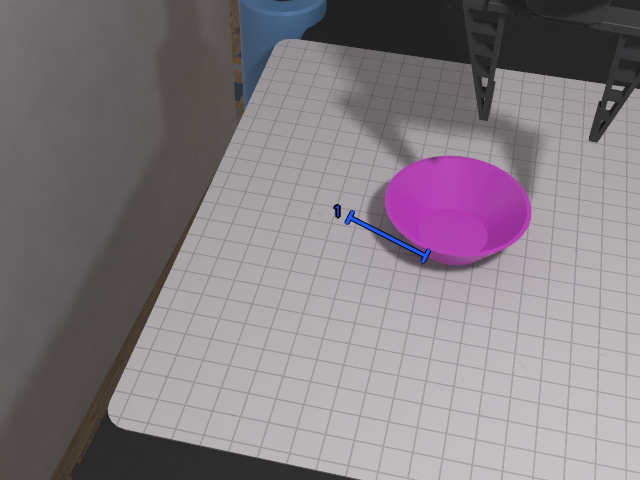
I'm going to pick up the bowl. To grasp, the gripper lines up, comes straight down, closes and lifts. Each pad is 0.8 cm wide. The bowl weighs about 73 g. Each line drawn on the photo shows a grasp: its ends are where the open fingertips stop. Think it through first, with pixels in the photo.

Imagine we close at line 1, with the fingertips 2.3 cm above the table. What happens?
Open fingertips: (349, 217) and (425, 256)
Way in: a finger hits the bowl at (427, 245).
Answer: A finger hits the bowl on the way in.
